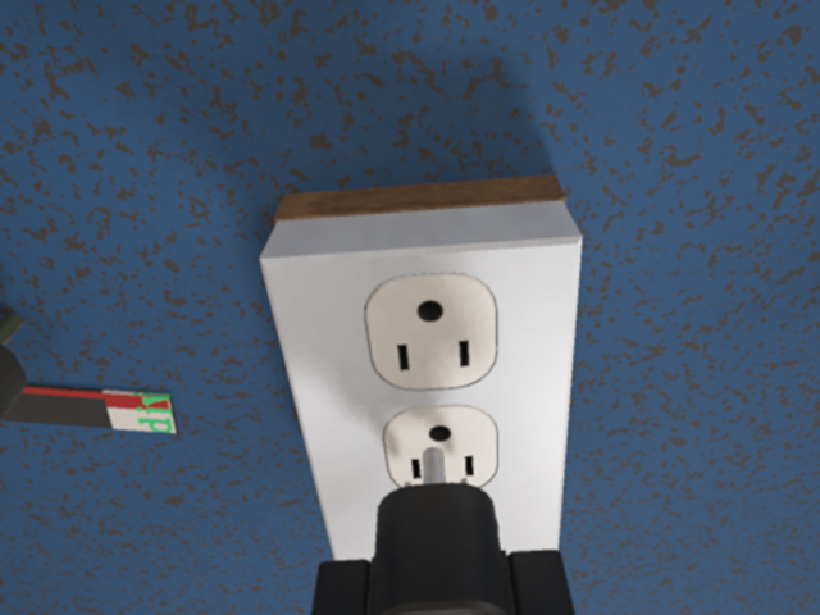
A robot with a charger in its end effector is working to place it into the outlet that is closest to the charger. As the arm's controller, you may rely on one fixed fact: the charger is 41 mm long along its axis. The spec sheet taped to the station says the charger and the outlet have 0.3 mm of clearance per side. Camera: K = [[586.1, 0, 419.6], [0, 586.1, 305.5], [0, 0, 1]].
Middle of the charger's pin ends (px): (434, 472)
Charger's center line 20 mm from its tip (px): (438, 548)
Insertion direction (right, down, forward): [0.00, -0.53, 0.85]
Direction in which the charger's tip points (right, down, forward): [-0.01, -0.50, 0.87]
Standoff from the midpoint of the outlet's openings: 6.1 mm
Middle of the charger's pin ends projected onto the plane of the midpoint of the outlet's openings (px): (434, 452)
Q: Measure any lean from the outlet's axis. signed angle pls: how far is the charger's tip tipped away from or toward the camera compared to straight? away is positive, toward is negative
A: +2°
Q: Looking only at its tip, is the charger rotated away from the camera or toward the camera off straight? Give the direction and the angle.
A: Away from the camera, 2°
